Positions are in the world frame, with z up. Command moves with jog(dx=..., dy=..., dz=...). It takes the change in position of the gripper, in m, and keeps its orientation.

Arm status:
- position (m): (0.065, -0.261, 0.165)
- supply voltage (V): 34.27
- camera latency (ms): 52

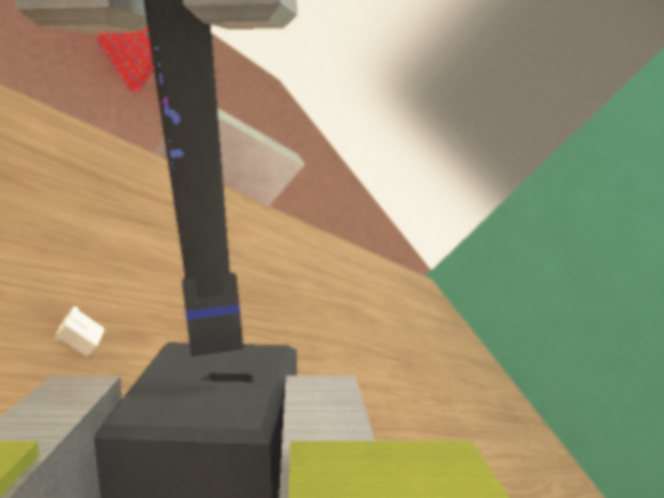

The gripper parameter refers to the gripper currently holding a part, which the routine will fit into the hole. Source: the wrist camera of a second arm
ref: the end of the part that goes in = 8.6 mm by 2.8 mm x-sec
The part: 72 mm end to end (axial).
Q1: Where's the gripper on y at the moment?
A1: -0.261
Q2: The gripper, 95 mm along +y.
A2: jog(dx=0.000, dy=0.095, dz=0.000)
